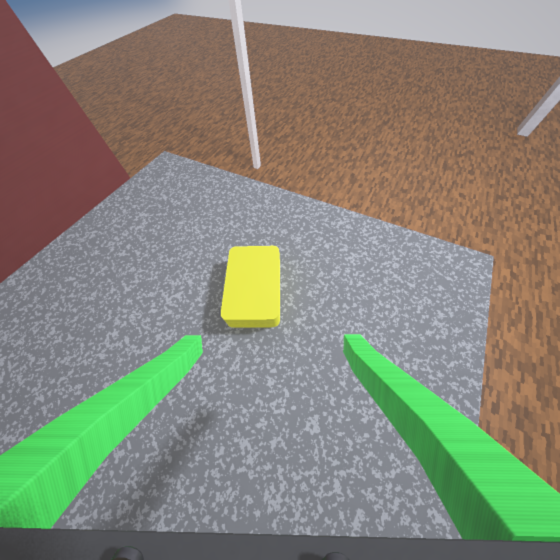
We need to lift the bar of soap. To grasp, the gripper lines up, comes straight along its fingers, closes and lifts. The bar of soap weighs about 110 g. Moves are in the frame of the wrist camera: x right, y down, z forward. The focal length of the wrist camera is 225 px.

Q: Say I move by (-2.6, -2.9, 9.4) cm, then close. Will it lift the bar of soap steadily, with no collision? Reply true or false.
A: false

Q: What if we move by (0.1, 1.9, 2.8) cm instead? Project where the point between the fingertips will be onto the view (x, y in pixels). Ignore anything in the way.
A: (274, 359)

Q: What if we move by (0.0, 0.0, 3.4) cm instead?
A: (273, 330)

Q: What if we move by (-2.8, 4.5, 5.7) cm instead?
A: (240, 378)

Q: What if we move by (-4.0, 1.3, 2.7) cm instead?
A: (215, 352)
